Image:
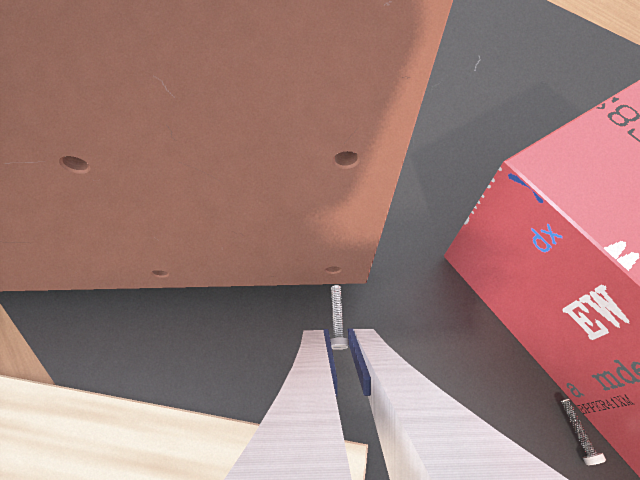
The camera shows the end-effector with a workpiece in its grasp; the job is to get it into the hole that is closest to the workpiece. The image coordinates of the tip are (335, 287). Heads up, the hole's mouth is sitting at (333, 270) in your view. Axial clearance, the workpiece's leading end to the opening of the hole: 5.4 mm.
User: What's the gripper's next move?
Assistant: It's lined up and straight, so guide it straight in.
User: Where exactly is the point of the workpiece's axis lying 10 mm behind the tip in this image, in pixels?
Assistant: (337, 318)
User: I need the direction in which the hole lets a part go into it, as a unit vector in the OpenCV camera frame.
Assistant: [-0.02, -0.88, 0.48]
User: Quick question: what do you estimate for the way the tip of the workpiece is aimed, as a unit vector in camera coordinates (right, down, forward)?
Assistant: [-0.02, -0.88, 0.48]
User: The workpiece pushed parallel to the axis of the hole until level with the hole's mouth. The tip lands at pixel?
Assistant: (335, 270)
